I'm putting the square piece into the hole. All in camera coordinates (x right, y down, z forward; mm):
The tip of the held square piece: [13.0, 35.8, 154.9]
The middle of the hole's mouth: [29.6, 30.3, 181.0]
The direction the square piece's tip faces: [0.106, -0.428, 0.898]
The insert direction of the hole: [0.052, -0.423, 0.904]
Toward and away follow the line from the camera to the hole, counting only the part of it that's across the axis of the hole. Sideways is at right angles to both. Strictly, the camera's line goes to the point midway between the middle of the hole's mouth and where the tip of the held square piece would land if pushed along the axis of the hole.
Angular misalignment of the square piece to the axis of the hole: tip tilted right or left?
right
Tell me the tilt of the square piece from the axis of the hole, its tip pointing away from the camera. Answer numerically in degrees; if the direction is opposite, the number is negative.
0
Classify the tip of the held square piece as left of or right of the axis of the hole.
left
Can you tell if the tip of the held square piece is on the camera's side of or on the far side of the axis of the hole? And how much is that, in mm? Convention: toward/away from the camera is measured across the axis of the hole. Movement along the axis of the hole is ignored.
camera's side, 8.1 mm
